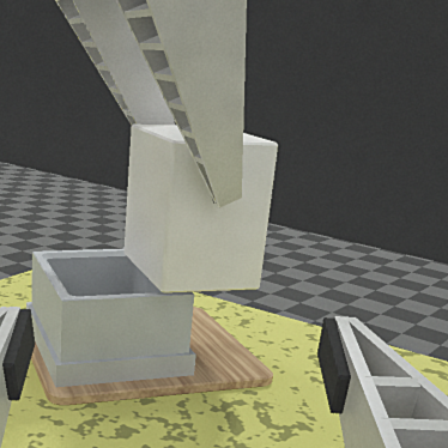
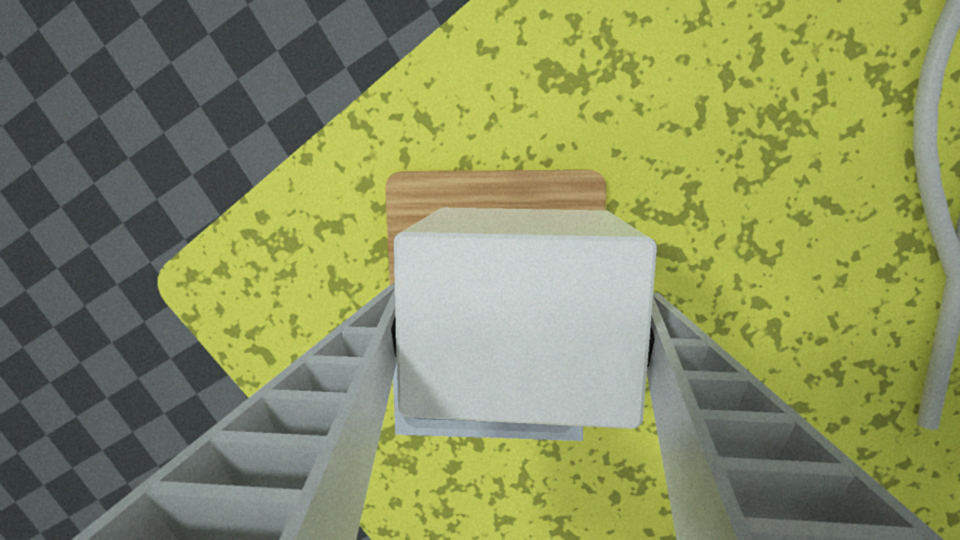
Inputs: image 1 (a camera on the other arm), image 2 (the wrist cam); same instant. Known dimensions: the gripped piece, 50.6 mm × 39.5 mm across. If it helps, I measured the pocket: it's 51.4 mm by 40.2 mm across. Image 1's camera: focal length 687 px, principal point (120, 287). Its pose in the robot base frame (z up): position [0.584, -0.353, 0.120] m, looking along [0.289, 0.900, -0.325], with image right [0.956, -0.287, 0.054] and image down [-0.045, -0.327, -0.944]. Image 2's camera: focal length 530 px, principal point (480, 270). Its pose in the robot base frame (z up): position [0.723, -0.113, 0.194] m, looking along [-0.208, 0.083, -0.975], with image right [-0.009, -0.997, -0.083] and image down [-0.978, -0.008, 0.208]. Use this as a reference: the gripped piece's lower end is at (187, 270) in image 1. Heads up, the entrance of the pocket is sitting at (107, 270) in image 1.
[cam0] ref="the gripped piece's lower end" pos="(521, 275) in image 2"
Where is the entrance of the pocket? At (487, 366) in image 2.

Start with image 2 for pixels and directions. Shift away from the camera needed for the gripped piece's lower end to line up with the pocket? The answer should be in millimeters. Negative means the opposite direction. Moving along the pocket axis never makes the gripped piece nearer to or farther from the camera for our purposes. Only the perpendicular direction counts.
31
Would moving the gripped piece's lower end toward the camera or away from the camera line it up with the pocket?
Away
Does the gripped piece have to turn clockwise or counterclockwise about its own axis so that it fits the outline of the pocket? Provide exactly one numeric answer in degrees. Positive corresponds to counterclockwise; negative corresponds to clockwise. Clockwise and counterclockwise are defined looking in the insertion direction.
1
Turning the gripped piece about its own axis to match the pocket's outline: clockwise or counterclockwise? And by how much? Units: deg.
1° counterclockwise
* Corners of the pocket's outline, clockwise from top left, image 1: (45, 254), (135, 251), (177, 289), (72, 294)
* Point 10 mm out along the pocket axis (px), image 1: (108, 246)
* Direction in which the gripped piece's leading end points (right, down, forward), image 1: [-0.06, 0.94, 0.32]
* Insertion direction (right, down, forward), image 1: [-0.05, 0.94, 0.33]
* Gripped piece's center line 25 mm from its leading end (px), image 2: (521, 296)
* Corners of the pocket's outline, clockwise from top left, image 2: (404, 303), (571, 305), (567, 427), (409, 421)
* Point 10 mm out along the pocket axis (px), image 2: (484, 378)
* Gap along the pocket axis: 2 mm
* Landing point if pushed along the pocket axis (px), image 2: (521, 273)
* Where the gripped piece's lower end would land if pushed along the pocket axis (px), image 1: (187, 276)
